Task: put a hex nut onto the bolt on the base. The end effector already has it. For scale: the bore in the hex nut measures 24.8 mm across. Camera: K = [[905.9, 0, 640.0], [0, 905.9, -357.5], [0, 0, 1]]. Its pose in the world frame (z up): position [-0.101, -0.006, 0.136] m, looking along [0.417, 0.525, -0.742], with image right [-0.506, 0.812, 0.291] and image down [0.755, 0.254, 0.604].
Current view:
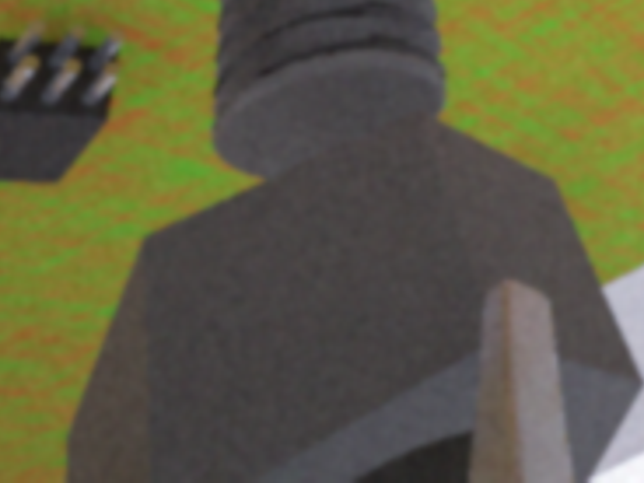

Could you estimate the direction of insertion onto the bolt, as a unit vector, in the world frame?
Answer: [0.00, 0.00, -1.00]

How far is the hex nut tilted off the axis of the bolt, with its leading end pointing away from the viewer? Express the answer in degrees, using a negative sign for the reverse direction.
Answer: 13

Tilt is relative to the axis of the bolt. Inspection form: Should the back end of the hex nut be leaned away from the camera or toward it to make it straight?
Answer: The back end should be leaned 13° away from the camera.

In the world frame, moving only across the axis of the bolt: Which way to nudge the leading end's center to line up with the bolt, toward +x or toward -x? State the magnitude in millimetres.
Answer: 3 mm -x

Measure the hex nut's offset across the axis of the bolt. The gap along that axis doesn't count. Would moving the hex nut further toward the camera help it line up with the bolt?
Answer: Yes

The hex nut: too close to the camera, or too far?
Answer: Too far

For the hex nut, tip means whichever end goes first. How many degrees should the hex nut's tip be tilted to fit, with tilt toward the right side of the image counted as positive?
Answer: 9°

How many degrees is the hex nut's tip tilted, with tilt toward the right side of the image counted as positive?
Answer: -9°

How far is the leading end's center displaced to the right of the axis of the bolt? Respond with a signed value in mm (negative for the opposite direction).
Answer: -1

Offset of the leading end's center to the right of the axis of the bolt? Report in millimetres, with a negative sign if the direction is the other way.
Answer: -1
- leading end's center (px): (335, 290)
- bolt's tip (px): (334, 126)
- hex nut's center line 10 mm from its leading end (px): (358, 404)
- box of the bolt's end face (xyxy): [219, 67, 441, 180]
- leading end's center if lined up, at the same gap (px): (340, 275)
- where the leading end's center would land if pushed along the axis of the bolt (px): (329, 142)
